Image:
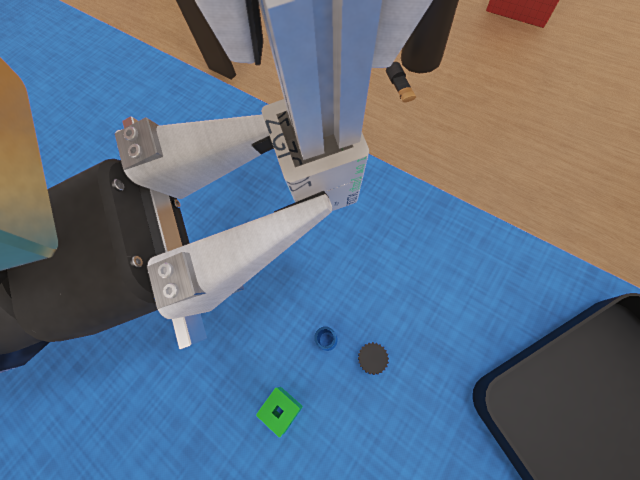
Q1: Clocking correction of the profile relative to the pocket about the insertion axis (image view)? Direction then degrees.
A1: CCW 2 deg
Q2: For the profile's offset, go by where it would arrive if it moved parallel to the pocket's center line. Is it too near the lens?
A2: No
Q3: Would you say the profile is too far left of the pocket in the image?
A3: No
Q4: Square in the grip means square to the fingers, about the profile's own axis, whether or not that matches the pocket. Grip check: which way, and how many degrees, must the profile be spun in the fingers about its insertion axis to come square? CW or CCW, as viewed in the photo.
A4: CW 18°
